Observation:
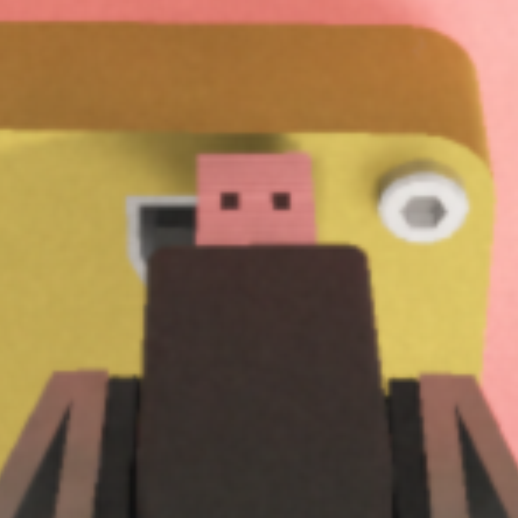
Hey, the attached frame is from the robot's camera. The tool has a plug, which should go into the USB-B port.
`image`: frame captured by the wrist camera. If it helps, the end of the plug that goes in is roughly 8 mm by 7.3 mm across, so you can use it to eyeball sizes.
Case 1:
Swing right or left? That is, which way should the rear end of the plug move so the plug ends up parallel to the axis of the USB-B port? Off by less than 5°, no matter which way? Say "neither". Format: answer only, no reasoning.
neither
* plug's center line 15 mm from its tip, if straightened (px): [250, 345]
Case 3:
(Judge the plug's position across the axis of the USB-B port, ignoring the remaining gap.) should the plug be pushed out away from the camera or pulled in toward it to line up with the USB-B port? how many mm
pushed out away from the camera, 6.9 mm
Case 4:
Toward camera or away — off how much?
6.9 mm toward the camera.
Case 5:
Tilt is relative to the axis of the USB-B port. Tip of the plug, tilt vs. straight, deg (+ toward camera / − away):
-2.9°
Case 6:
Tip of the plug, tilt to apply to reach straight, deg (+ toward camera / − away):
2.9°
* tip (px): [253, 193]
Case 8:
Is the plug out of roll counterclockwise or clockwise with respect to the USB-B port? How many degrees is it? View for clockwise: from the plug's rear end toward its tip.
0.0°
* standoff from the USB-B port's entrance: 1.8 mm
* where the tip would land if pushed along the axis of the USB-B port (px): [254, 176]
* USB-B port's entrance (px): [198, 247]
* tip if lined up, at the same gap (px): [197, 264]
